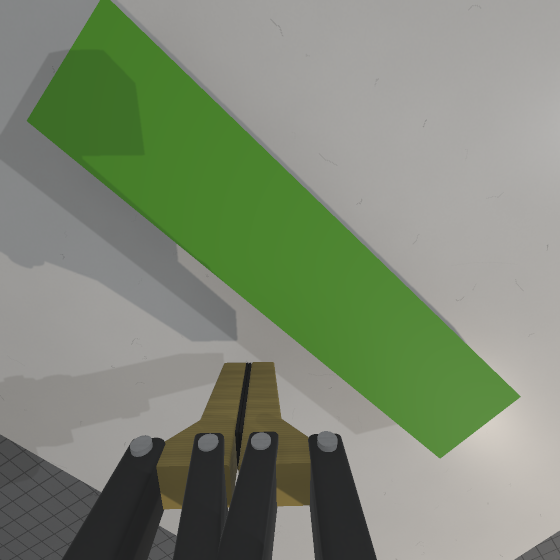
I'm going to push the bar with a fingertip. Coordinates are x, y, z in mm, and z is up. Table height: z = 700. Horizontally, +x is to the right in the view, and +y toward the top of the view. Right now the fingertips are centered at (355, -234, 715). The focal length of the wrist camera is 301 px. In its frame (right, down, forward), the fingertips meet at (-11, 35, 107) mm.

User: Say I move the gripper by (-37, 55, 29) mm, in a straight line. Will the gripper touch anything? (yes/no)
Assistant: no

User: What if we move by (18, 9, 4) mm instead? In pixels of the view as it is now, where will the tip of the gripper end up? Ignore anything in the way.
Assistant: (301, 361)
